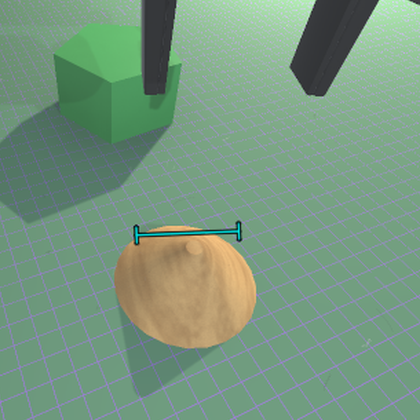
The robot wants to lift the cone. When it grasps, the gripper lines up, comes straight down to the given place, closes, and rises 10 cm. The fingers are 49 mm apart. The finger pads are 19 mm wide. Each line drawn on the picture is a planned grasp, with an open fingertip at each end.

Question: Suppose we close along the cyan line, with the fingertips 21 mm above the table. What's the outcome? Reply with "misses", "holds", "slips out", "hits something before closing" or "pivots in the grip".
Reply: slips out
